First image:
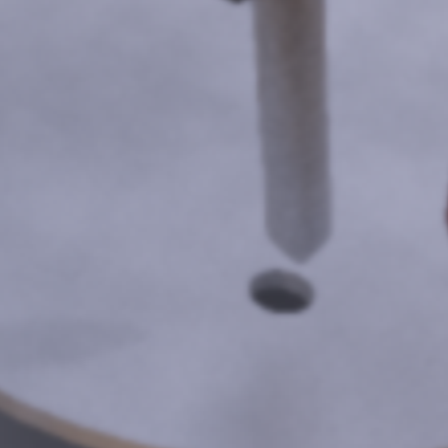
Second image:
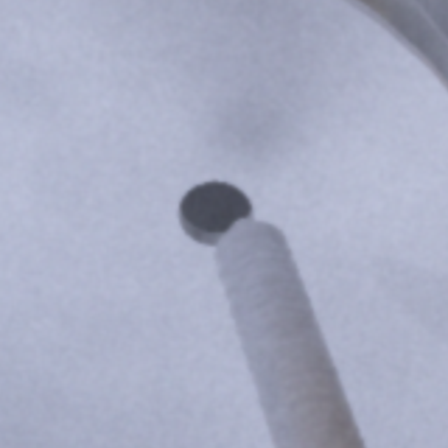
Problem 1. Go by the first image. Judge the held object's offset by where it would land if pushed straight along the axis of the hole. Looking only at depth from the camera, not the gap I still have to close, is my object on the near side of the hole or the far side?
It's on the near side.

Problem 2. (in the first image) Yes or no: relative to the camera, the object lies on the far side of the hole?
No

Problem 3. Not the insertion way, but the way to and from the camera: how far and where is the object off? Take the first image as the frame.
4.9 mm too close to the camera

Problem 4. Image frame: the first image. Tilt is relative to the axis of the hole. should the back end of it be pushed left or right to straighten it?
right

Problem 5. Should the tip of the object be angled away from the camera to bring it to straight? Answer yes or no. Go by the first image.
no

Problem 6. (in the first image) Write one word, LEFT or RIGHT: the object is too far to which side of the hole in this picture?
RIGHT

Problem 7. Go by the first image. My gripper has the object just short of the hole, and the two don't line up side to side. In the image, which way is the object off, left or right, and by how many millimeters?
Right, 1.7 mm

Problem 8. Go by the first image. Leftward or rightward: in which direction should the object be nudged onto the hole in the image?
Leftward
